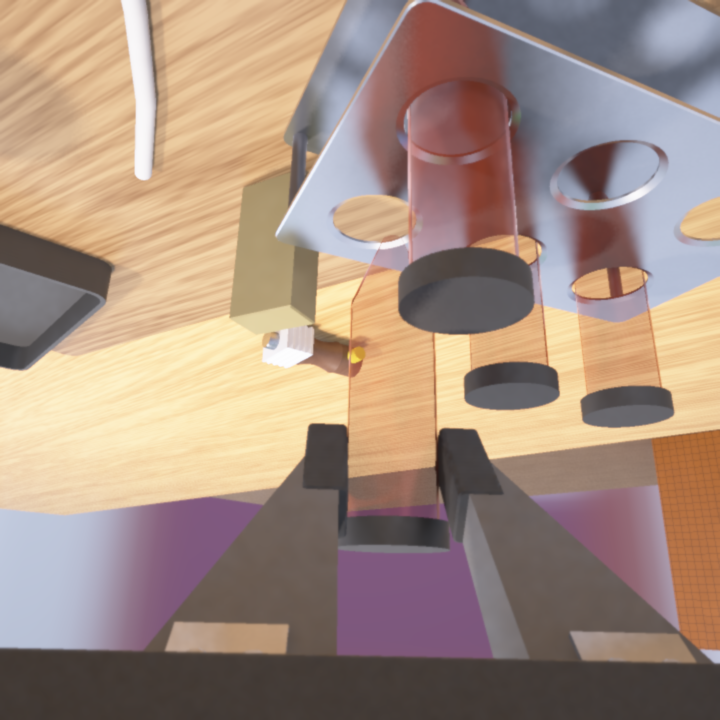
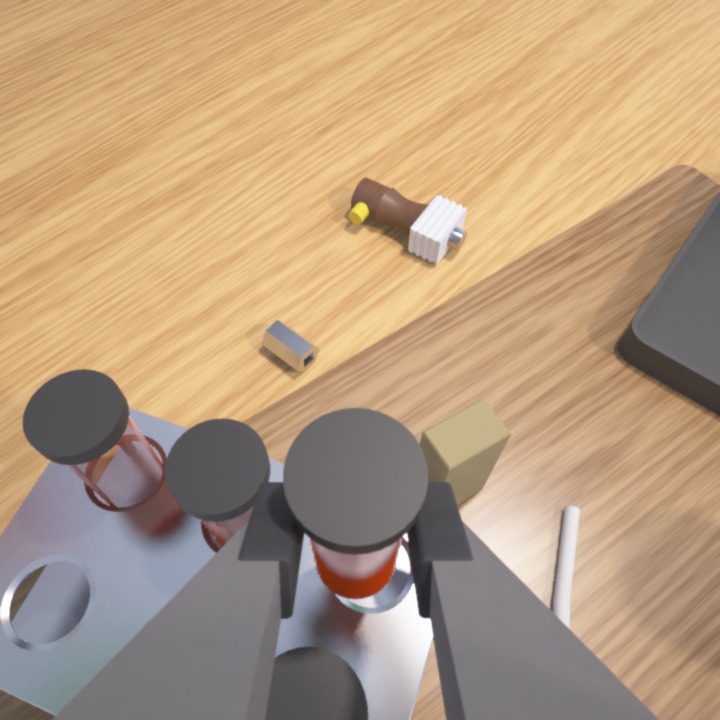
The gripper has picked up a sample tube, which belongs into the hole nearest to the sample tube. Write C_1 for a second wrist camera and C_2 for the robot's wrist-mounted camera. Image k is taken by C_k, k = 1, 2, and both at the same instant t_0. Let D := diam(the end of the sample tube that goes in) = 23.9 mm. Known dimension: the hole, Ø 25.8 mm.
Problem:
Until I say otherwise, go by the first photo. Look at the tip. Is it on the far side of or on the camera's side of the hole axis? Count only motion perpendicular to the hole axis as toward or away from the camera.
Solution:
Camera's side
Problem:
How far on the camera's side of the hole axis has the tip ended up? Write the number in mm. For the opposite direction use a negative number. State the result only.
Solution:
3
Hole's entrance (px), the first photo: (374, 224)
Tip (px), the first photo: (392, 240)
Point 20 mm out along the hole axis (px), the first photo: (373, 281)
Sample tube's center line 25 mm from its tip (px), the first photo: (392, 316)
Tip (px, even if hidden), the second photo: (355, 572)
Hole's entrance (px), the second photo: (371, 566)
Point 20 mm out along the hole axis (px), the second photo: (372, 550)
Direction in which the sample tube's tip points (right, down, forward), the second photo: [0.00, 0.52, 0.86]
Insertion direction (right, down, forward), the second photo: [0.00, 0.52, 0.86]
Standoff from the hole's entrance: 8 mm
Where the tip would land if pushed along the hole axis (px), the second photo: (355, 577)
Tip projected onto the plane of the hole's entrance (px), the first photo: (392, 217)
